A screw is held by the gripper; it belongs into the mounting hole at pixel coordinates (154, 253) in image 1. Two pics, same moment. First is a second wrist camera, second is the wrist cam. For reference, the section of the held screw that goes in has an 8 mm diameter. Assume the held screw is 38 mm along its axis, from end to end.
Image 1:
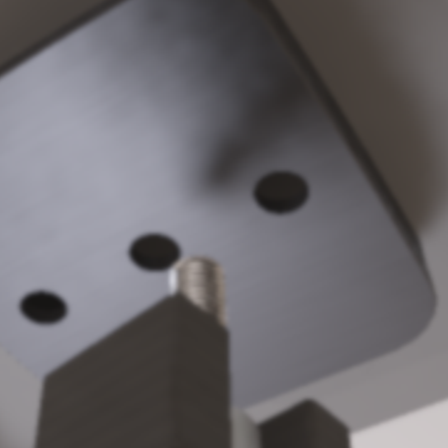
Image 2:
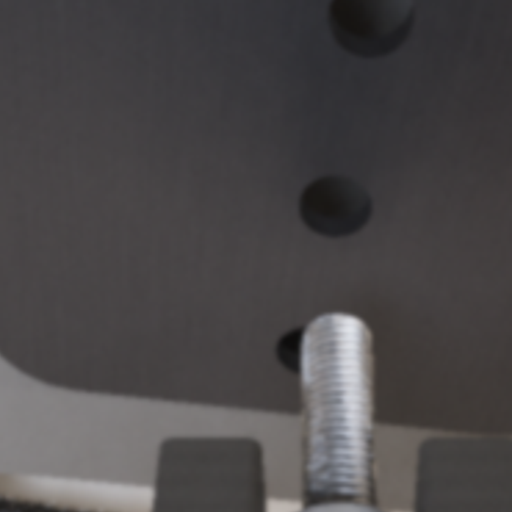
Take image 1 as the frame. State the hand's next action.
Shift the screw 6.7 mm left and 6.6 mm away from the camera. Then push it straight in.
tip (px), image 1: (198, 274)
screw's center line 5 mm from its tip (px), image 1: (198, 297)
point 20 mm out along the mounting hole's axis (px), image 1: (150, 344)
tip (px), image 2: (337, 338)
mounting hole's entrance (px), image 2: (335, 207)
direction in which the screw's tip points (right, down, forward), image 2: [-0.01, -0.80, 0.60]
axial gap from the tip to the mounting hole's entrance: 11.9 mm
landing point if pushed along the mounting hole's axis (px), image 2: (336, 271)
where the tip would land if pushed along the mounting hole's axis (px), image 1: (198, 222)
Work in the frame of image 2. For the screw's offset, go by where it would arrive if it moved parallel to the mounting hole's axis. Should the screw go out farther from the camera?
No
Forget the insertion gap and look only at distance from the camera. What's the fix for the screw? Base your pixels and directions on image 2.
Move it toward the camera.
